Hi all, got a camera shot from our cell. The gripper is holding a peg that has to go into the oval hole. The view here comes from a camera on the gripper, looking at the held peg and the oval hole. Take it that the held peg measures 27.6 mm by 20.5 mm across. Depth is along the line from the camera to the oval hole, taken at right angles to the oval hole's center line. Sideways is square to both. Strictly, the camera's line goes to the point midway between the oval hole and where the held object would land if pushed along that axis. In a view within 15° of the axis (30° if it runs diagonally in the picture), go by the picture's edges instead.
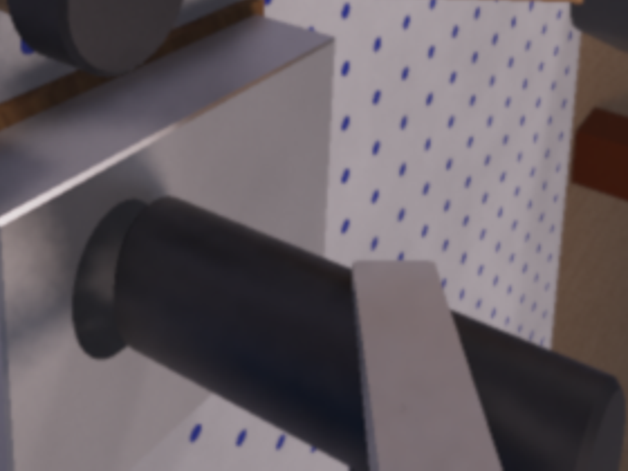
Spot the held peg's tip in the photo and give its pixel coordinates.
(153, 271)

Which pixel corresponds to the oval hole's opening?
(119, 279)

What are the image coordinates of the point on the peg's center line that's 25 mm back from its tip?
(276, 330)

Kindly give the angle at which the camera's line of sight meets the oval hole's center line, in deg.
55

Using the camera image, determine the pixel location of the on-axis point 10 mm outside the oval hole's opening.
(165, 303)

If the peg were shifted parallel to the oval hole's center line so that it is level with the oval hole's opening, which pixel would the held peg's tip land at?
(140, 265)

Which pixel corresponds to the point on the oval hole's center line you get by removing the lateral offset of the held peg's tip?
(132, 286)

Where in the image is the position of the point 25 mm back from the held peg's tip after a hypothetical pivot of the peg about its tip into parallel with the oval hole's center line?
(276, 334)

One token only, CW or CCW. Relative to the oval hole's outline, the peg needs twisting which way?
CW

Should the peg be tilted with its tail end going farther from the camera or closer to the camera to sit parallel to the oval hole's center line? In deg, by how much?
1° farther

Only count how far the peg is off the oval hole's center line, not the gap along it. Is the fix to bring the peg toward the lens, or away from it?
Toward the lens, 3.6 mm.

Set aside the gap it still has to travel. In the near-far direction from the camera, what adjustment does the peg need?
Move it nearer the camera.

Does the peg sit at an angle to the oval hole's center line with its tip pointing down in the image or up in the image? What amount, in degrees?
1° down

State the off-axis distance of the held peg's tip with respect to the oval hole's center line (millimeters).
5.0
